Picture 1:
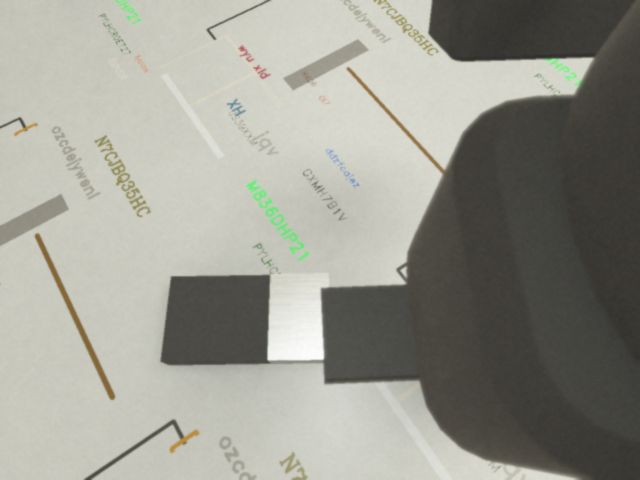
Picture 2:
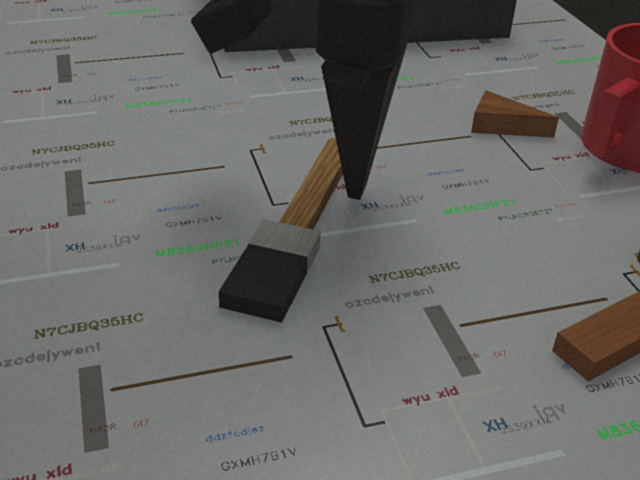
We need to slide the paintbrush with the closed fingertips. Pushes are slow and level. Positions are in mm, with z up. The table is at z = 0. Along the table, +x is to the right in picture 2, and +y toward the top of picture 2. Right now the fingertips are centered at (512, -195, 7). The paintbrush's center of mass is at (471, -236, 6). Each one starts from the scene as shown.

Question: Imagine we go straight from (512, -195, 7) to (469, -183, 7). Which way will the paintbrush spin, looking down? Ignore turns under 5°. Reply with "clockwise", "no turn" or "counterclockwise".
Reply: counterclockwise

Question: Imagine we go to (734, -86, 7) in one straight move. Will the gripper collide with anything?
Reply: Yes.

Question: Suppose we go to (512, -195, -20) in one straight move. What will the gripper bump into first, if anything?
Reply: The table

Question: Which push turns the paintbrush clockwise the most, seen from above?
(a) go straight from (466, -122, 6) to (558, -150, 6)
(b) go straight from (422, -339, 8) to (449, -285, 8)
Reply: (a)

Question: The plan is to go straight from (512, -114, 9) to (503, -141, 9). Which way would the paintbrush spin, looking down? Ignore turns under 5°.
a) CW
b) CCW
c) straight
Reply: c

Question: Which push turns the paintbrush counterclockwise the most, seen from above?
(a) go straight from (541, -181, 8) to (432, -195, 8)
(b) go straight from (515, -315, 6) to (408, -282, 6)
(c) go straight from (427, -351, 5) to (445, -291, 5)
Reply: (a)

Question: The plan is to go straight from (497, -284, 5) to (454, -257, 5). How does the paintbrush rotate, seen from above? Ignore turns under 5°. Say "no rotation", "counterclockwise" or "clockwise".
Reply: clockwise

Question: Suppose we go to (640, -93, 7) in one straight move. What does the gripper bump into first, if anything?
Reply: The triangular wooden block

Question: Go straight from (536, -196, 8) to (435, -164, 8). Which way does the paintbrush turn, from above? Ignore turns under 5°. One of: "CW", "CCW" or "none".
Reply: CCW

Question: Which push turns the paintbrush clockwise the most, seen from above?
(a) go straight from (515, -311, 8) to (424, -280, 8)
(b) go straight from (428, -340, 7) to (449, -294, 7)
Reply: (a)
